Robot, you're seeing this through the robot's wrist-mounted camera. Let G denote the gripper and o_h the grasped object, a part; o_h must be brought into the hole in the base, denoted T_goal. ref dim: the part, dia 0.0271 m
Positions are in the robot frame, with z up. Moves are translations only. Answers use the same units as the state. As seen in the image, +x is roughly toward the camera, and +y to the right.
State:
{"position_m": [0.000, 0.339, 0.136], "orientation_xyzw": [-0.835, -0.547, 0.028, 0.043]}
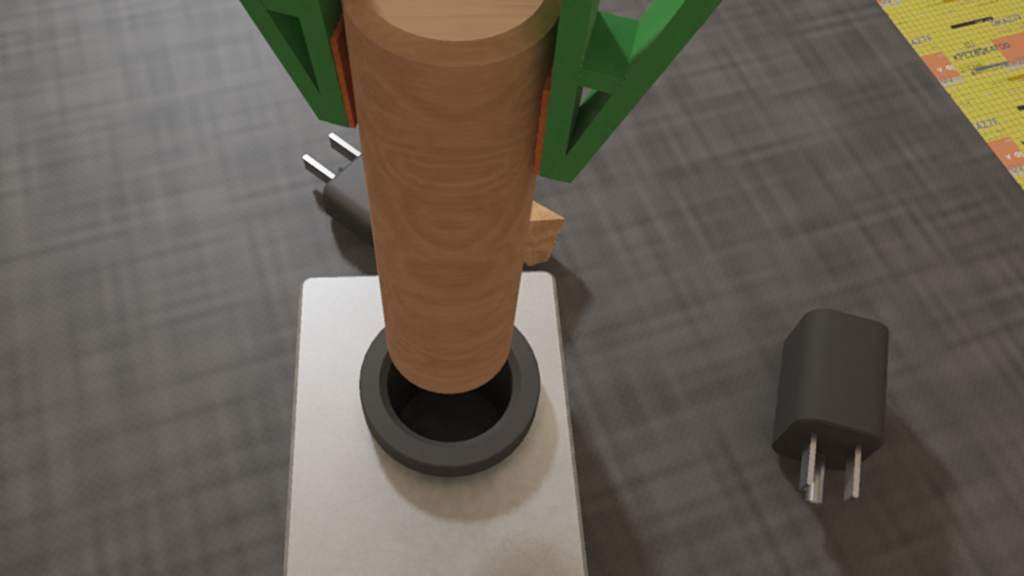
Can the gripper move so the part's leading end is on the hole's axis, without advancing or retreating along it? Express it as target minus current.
[-0.001, 0.001, 0.000]

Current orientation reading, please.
[-0.835, -0.547, 0.028, 0.043]

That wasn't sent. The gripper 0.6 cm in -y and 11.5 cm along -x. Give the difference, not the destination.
[-0.115, -0.006, 0.000]
